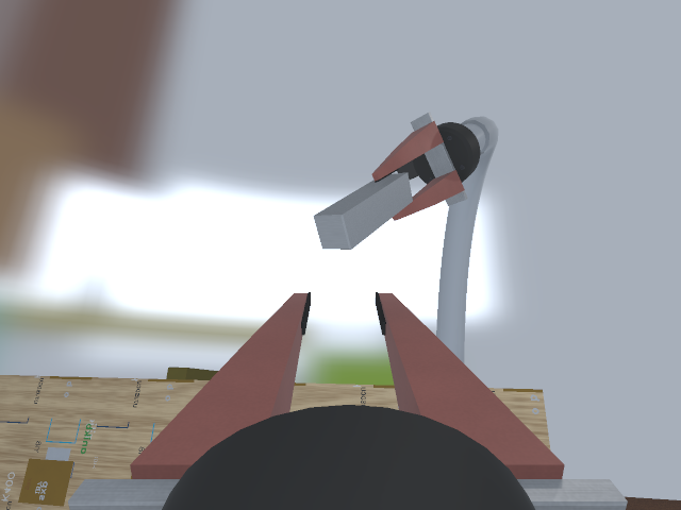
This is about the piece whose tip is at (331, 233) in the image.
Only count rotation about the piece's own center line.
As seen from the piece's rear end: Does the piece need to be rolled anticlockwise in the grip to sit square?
No
